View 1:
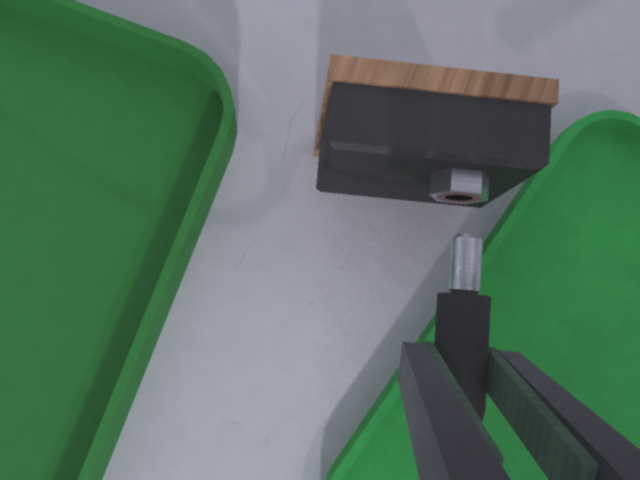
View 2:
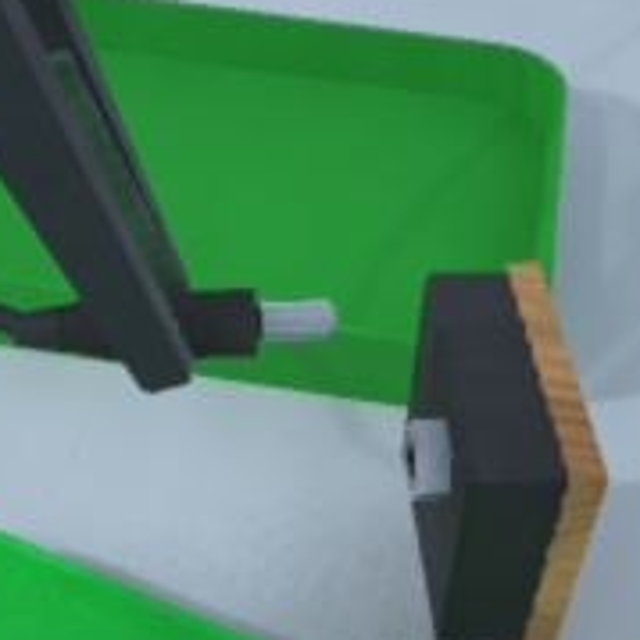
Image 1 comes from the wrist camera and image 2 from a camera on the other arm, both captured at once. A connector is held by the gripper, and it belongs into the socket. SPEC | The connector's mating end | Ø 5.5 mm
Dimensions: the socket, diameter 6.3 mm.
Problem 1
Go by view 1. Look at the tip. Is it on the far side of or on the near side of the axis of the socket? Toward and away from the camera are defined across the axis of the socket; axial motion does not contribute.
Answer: near side
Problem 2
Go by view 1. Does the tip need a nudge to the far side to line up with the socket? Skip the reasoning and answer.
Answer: yes
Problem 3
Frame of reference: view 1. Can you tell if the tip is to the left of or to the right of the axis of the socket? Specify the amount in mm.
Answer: 2.2 mm right
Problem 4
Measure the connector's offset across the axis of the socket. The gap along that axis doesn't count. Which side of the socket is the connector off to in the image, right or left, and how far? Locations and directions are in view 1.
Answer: Right, 2.2 mm
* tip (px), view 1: [467, 235]
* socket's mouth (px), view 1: [458, 197]
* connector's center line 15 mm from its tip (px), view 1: [462, 317]
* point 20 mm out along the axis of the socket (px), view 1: [453, 286]
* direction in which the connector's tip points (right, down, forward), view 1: [0.09, -0.99, 0.14]
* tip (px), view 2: [334, 320]
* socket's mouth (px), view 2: [411, 461]
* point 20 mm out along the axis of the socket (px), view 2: [282, 466]
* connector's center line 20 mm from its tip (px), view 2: [191, 324]
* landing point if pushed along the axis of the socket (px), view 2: [424, 317]
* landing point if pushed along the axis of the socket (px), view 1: [471, 166]
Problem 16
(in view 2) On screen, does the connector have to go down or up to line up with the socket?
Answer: Down
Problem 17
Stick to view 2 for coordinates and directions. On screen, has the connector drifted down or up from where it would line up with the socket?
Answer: Up
